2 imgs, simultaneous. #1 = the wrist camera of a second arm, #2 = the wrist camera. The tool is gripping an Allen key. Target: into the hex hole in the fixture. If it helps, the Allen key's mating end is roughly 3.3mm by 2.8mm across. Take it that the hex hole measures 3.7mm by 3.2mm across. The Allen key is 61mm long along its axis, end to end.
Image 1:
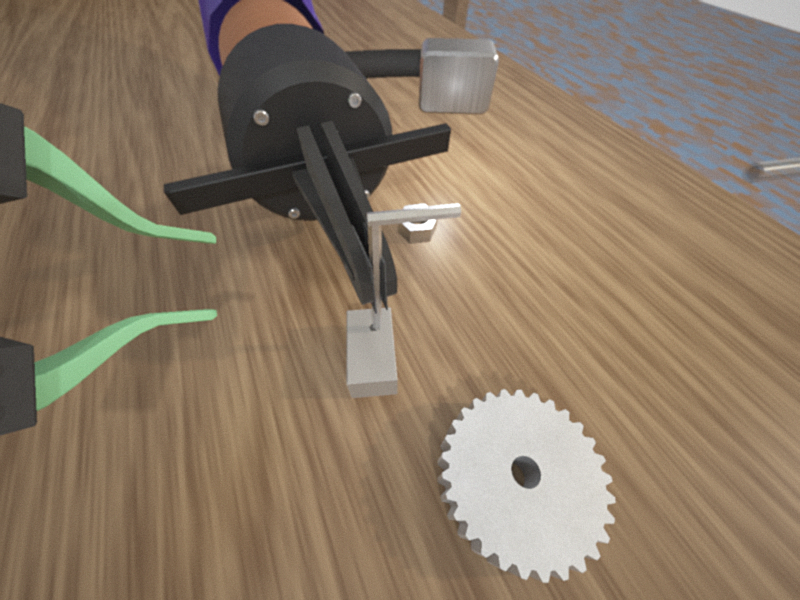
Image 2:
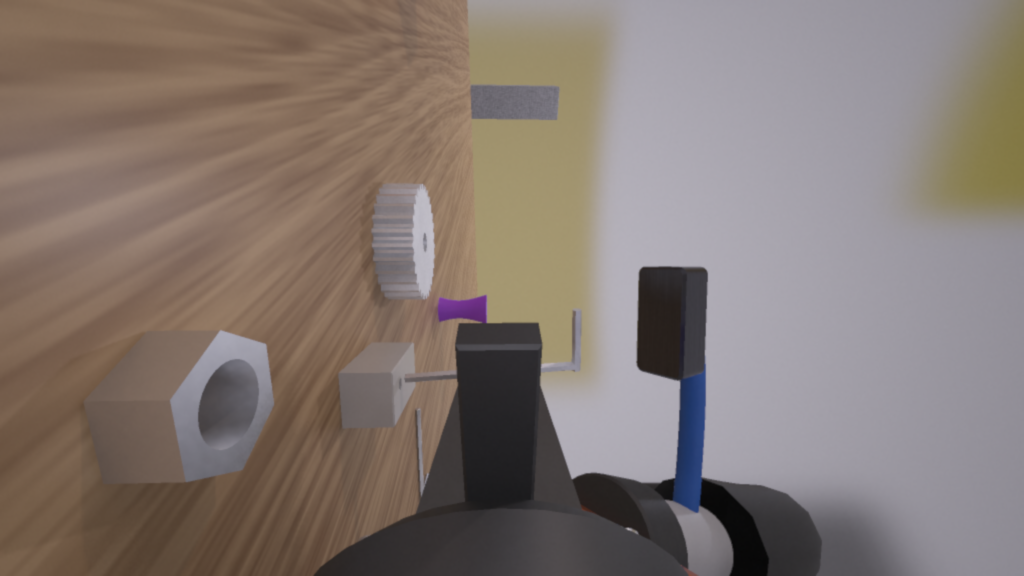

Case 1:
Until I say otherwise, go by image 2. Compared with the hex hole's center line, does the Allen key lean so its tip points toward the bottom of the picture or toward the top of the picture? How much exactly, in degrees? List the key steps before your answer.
Tip at (405, 378)
50 mm back along its center line: (551, 367)
If it were straight, that would be at (553, 376)
The difference has a component of 9.2 px toward the top of the picture
At about 2.96 px/mm, that's 9.2 / 2.96 = 3.1 mm
Its back end leans asin(3.1 / 50) = 4° that way, so its tip points toward the bottom of the picture
So: 4° down
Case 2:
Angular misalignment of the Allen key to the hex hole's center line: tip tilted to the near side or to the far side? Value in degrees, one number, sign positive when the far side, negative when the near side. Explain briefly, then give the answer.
If it were straight, the Allen key would be seen about 77° from end-on
It's seen about 80° from end-on
Its back end leans 80 - 77 = 3° to the far side, so its tip points to the near side
So: -3
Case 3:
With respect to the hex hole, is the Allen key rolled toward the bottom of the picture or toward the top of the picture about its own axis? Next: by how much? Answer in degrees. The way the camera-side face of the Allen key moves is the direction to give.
Unclear from this view: somewhere between 17° up and 15° down. I'd look again from closer, or from another side.
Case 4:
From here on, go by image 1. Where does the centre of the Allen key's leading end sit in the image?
(377, 327)
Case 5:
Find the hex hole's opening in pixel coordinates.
(373, 327)
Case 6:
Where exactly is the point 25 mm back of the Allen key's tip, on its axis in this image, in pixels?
(376, 293)
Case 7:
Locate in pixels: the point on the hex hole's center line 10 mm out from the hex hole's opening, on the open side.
(371, 313)
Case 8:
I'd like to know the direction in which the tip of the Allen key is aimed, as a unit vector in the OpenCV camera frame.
[-0.05, 0.50, 0.86]
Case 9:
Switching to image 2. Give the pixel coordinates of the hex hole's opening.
(400, 383)
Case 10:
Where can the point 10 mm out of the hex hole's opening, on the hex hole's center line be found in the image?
(430, 383)
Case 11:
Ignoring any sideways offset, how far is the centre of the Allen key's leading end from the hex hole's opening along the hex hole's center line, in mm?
1.5 mm
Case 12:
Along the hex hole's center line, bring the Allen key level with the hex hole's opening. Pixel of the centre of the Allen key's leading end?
(401, 378)
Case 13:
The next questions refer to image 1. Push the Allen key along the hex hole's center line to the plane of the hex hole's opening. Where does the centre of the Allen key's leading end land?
(377, 328)
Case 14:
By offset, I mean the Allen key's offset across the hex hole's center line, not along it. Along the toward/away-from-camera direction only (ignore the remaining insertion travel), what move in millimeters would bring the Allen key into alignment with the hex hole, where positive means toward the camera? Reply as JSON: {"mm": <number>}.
{"mm": -1.0}
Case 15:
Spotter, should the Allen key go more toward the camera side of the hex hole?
No
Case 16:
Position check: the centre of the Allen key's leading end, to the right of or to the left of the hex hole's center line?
right
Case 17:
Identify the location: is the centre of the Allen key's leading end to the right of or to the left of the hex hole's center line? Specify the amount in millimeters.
1.5 mm right
